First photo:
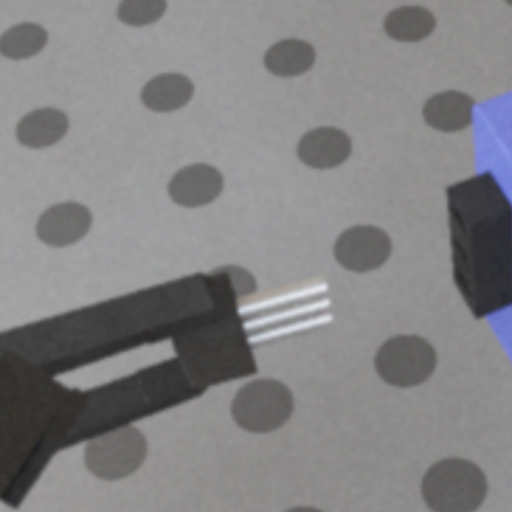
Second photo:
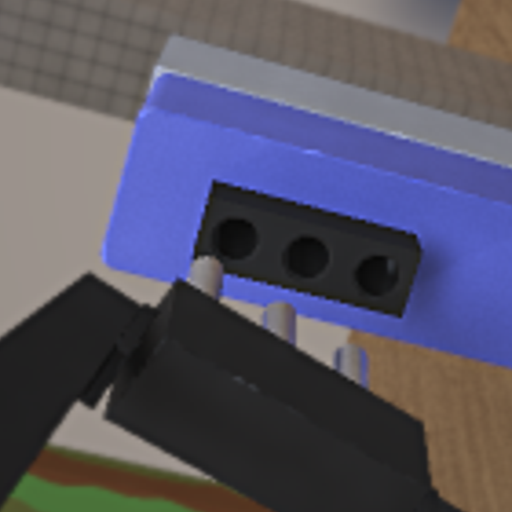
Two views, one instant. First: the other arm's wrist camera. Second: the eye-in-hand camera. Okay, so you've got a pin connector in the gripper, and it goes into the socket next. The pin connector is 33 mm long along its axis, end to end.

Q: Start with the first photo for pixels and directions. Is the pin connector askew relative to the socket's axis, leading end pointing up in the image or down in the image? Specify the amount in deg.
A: down, 6.8°
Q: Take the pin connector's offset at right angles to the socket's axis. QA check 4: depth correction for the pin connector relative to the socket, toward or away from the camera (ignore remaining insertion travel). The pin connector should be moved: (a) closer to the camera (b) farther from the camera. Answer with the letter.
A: b
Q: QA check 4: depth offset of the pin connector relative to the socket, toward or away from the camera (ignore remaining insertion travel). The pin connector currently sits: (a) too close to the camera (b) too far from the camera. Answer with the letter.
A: a
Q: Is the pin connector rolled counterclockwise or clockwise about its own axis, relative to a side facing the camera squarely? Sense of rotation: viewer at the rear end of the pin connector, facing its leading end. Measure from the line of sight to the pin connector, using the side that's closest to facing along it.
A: counterclockwise
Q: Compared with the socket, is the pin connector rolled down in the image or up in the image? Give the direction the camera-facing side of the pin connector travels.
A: down
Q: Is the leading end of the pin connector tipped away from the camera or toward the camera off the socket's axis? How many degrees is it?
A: toward, 5.3°
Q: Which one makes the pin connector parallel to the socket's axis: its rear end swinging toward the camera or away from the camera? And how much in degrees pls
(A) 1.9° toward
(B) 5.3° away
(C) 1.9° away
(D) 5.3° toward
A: D
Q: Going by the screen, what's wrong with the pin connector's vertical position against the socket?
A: It's high
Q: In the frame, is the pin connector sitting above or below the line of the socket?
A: Above
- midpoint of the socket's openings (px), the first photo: (461, 256)
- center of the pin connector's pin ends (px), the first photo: (327, 301)
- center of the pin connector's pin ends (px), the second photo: (279, 316)
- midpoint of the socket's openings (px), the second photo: (307, 258)
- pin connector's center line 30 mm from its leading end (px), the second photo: (272, 440)
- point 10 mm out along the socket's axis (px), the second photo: (309, 278)
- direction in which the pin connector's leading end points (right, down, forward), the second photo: [-0.08, -0.37, 0.92]
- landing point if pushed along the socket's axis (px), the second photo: (279, 245)
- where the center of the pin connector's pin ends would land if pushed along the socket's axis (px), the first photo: (462, 245)
